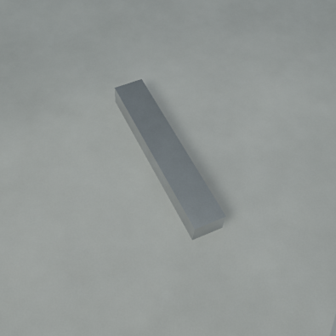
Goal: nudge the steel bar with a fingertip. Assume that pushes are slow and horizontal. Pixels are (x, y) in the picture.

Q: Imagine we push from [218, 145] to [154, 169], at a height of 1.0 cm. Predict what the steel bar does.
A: It slides, and turns clockwise by about 30° (seen from above).
